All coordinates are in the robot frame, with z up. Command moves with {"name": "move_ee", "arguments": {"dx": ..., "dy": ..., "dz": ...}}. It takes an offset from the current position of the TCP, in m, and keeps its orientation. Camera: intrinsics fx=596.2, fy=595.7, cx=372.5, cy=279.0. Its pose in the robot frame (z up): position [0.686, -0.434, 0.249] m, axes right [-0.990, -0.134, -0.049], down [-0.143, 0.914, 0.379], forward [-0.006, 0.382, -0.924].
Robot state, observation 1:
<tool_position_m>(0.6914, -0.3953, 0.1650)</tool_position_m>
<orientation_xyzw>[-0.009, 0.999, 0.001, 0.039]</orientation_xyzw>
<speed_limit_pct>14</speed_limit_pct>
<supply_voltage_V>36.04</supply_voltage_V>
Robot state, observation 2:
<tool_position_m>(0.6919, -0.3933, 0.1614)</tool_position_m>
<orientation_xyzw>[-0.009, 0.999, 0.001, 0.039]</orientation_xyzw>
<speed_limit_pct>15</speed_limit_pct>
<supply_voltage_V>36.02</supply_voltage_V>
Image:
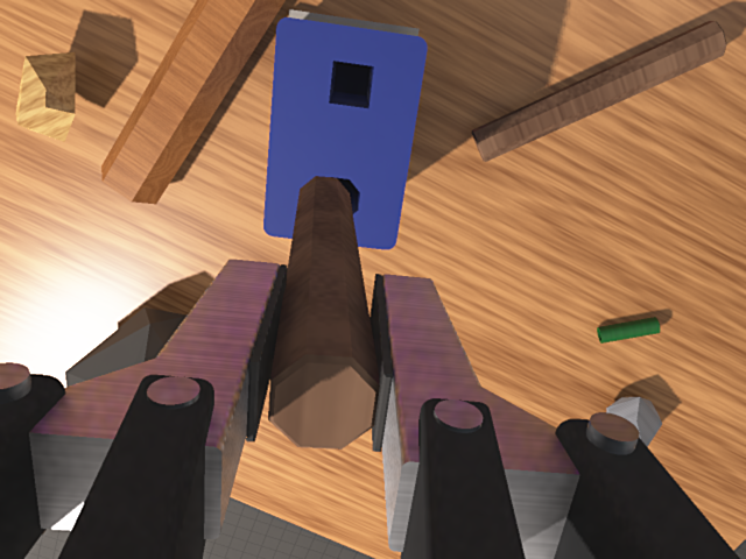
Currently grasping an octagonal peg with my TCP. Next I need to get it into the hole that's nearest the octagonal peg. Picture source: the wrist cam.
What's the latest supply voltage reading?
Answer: 36.02 V

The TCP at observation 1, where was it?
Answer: (0.6914, -0.3953, 0.1650)

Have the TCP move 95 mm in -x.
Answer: {"name": "move_ee", "arguments": {"dx": -0.0950, "dy": 0.0000, "dz": 0.0000}}

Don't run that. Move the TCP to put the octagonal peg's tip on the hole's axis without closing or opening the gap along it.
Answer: {"name": "move_ee", "arguments": {"dx": -0.0037, "dy": 0.0079, "dz": -0.0003}}
